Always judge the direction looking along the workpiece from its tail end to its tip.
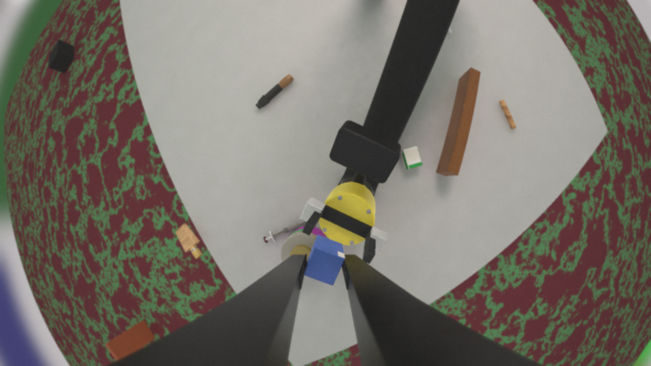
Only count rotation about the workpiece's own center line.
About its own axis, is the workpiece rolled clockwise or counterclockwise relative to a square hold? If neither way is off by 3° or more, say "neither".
clockwise
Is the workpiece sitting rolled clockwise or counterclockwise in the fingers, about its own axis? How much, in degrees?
22° clockwise
